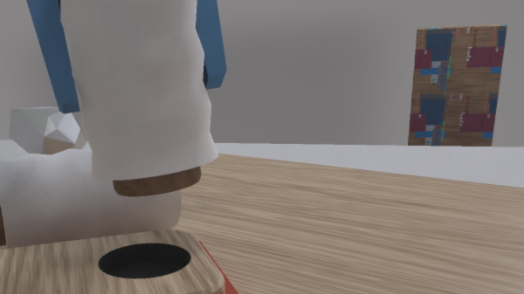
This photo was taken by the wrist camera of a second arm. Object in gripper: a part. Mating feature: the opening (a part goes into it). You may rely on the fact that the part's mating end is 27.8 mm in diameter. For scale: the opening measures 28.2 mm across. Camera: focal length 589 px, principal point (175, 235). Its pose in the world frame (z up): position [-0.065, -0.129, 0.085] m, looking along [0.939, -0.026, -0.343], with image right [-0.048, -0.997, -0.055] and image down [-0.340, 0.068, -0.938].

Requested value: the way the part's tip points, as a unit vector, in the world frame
[-0.06, -0.10, -0.99]
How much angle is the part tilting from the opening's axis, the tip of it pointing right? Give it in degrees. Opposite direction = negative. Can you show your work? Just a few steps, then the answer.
Tip at (158, 185)
50 mm back along its center line: (130, 18)
If it were straight, that would be at (147, 15)
The difference has a component of 16.7 px left
At about 3.48 px/mm, that's 16.7 / 3.48 = 4.8 mm
Its top leans asin(4.8 / 50) = 6° that way, so its tip points right
Answer: 6
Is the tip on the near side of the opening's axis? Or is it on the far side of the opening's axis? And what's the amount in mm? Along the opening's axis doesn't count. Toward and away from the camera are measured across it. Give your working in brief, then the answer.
Tip at (158, 185), opening at (144, 259)
Gap along the axis ≈ 19.1 mm
Pushed straight in, it lands at (162, 242)
Its miss has a component of 16.1 px to the far side
Scale that way ≈ 1.16 px/mm
Offset = 16.1 / 1.16 = 13.9 mm
Answer: 13.9 mm to the far side
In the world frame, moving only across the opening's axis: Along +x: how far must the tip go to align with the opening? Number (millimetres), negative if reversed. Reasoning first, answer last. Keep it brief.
Move right ≈ -5.9 mm, along [0.01, -1.00, 0.00]
Move to the far side ≈ -13.9 mm, along [1.00, 0.01, 0.00]
x: -5.9 × 0.01 + -13.9 × 1.0 = -14.0 mm
Answer: -14.0
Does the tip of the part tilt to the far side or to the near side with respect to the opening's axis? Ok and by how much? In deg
4° to the near side
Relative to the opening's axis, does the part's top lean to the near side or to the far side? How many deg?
4° to the far side
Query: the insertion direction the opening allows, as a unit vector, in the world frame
[0.00, 0.00, -1.00]
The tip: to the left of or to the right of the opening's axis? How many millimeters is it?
5.9 mm right
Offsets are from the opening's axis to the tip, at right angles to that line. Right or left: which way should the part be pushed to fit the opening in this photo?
It should be pushed to the left.
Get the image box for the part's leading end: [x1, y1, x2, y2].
[117, 175, 199, 196]
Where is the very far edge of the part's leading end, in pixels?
(157, 177)
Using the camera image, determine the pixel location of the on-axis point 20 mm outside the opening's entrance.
(139, 196)
